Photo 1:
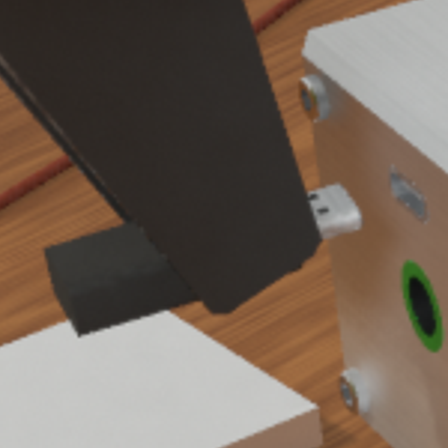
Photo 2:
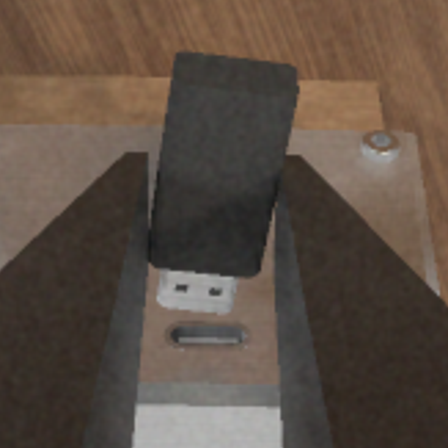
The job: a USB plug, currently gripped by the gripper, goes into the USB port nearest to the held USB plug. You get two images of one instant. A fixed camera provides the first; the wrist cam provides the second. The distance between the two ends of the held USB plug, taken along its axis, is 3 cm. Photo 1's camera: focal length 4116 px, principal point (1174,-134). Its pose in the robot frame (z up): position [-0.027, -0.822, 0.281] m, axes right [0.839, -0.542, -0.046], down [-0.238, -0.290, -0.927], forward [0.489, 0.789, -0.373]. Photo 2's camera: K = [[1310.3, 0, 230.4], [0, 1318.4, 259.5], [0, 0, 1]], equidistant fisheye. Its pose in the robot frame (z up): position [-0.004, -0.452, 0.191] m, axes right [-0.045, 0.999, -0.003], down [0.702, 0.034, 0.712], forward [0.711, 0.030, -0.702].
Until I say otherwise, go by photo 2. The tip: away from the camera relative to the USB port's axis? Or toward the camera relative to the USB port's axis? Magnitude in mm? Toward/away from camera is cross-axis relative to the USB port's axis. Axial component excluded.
1 mm toward

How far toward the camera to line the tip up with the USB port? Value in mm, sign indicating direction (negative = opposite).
-1

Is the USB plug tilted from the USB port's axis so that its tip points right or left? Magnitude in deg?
7.1° left

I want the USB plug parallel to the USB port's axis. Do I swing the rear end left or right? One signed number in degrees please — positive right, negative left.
-7.1

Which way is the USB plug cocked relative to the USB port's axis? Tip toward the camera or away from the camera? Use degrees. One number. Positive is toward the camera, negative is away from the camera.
3.1
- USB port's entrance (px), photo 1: (407,194)
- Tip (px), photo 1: (351,205)
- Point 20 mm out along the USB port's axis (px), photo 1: (227,250)
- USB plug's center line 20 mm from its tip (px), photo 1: (161,262)
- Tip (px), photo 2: (194,304)
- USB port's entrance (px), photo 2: (208,335)
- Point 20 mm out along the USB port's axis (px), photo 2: (210,205)
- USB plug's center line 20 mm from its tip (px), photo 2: (220,159)
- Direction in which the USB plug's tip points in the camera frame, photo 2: [-0.15, 0.73, 0.67]
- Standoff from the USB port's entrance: 7 mm
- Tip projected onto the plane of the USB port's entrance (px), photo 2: (194,345)
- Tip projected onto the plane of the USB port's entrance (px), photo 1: (412,186)

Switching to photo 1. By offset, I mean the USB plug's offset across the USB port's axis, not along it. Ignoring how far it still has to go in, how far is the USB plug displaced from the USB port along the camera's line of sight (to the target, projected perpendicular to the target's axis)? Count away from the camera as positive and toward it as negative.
-2 mm

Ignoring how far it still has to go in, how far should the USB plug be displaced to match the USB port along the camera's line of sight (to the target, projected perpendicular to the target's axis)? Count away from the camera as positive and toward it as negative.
+2 mm
